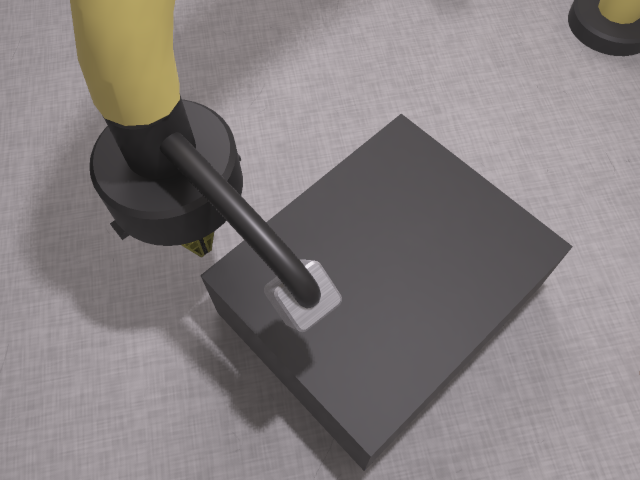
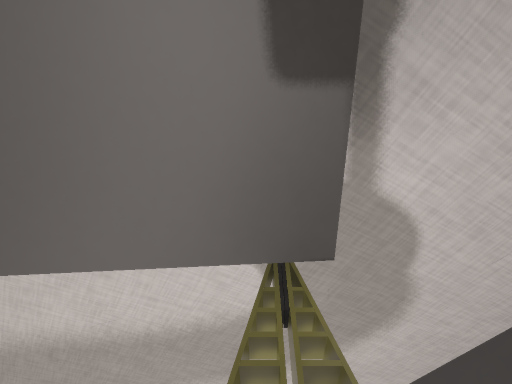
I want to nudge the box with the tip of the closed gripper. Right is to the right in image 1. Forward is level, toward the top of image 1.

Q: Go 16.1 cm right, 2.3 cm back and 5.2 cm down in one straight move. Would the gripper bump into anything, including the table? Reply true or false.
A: true
